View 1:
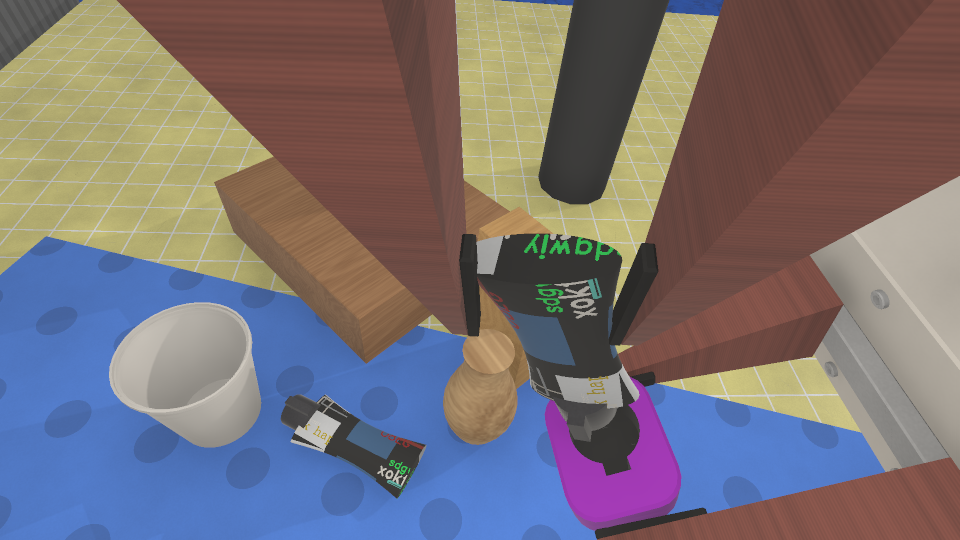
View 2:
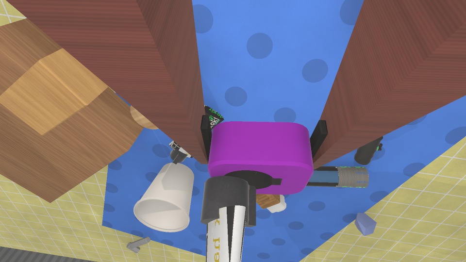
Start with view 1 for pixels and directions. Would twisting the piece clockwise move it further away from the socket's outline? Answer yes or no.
Yes
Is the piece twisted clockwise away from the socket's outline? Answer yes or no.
Yes
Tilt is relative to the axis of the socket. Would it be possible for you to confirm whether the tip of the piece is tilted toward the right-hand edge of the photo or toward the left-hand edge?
It is tilted toward the right-hand edge.
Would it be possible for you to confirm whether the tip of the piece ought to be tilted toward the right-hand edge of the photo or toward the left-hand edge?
It ought to be tilted toward the left-hand edge.
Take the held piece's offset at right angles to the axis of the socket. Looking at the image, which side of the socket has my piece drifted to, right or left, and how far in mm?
Left, 3 mm
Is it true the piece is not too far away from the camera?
No
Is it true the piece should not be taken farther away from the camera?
Yes
